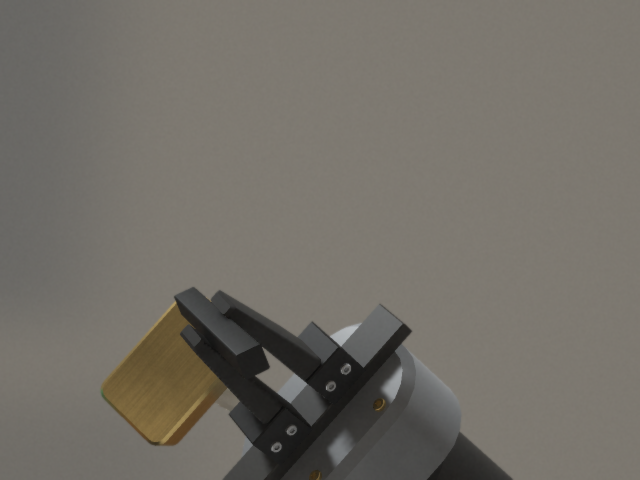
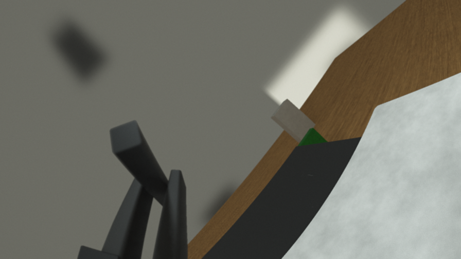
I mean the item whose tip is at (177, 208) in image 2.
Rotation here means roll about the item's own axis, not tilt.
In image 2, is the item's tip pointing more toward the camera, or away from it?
away
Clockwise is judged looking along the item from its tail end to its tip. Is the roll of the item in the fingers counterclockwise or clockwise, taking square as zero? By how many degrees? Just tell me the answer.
counterclockwise, 26°
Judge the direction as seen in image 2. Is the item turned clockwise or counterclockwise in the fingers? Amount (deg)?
counterclockwise, 26°
